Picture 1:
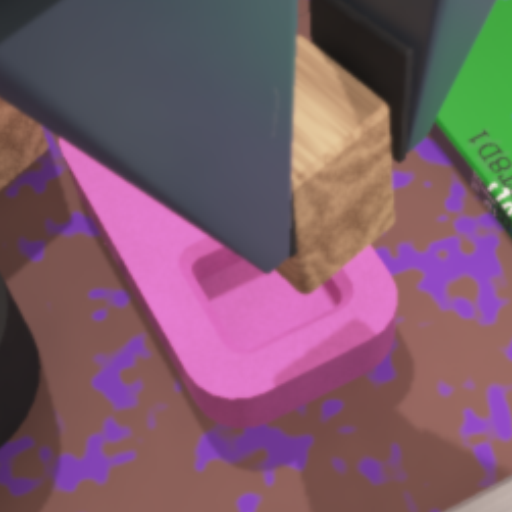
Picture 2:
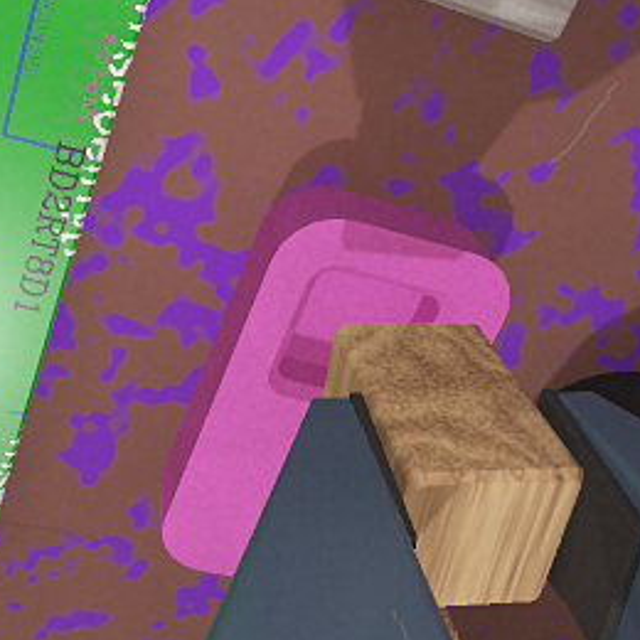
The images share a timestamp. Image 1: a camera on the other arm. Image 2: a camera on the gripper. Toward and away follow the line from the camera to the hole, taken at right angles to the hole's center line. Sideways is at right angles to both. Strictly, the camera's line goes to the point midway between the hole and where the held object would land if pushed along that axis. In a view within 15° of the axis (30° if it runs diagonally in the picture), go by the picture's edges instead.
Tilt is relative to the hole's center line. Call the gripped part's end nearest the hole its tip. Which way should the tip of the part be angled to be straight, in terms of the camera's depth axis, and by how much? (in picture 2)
Away from the camera, 3°
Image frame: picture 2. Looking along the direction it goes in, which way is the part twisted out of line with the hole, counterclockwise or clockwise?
It's twisted 13° counterclockwise out of line.
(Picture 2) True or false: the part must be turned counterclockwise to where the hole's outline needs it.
False
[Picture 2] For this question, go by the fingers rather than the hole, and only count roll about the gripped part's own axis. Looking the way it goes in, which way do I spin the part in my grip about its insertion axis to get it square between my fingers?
Counterclockwise
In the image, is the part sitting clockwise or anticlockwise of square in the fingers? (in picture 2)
clockwise
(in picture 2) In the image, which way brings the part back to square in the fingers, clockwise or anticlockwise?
anticlockwise
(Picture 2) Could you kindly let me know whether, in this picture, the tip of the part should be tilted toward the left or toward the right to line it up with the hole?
The tip should be tilted toward the right.
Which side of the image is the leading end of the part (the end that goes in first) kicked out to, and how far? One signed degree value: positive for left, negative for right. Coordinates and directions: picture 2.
3°
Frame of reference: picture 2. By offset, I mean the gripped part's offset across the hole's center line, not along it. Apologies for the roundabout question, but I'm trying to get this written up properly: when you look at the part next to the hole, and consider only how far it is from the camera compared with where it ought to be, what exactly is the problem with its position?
It's too close to the camera
